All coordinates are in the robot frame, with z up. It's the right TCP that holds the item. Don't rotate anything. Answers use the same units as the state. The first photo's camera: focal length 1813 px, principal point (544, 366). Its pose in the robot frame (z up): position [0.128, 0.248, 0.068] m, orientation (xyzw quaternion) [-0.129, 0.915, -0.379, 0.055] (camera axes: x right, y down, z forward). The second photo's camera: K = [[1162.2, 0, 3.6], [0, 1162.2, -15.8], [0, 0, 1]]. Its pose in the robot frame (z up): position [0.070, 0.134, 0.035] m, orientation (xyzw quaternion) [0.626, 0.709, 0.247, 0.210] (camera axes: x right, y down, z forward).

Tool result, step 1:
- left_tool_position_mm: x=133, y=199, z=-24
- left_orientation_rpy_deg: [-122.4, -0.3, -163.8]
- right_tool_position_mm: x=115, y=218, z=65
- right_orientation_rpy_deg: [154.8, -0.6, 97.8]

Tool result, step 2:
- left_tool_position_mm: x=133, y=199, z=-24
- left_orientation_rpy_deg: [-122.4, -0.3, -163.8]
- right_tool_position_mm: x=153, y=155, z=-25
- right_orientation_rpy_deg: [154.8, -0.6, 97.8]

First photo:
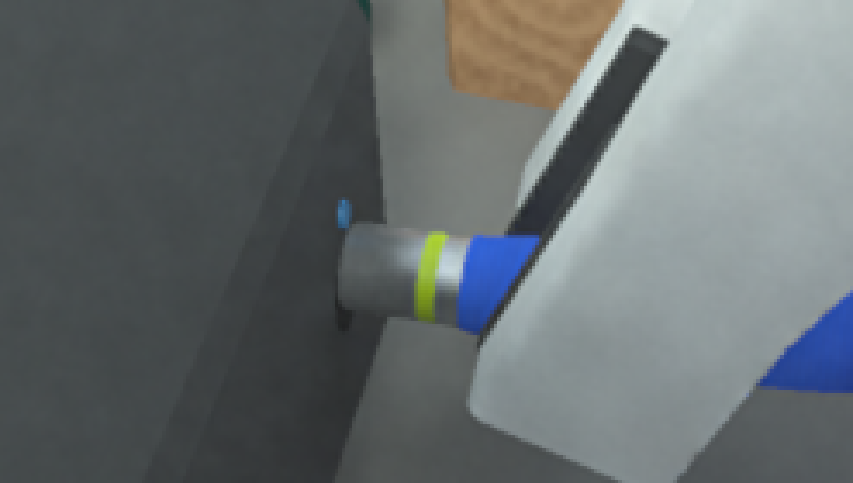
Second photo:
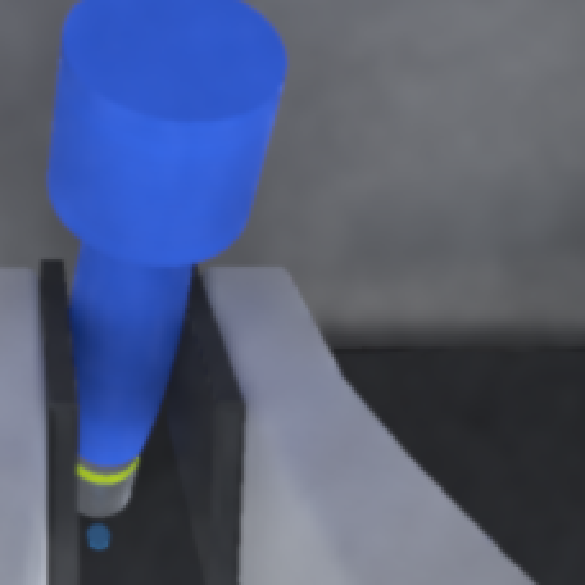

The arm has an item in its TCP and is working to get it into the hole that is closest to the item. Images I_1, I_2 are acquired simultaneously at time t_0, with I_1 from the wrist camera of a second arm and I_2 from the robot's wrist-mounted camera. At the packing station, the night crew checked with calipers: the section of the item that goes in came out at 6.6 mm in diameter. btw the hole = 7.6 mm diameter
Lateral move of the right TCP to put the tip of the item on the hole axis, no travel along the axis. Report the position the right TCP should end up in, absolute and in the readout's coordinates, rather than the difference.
x=153, y=155, z=-27

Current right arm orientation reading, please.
[154.8, -0.6, 97.8]

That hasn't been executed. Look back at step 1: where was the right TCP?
x=115, y=218, z=65
